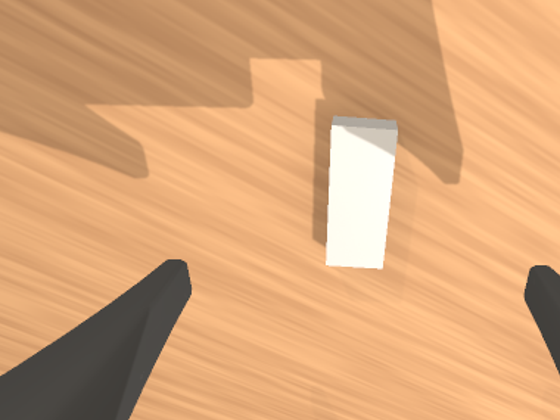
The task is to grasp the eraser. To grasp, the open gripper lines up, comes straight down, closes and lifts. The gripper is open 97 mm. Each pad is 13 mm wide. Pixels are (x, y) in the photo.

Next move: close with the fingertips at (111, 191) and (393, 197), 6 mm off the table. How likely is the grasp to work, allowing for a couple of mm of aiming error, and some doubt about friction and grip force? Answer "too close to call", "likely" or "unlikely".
too close to call
